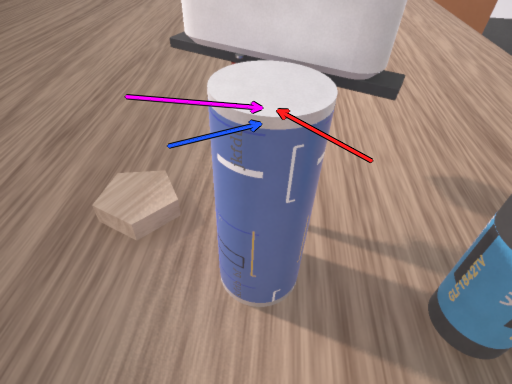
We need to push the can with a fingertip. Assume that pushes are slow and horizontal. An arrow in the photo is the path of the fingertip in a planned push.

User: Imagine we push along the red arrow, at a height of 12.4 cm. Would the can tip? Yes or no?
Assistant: Yes
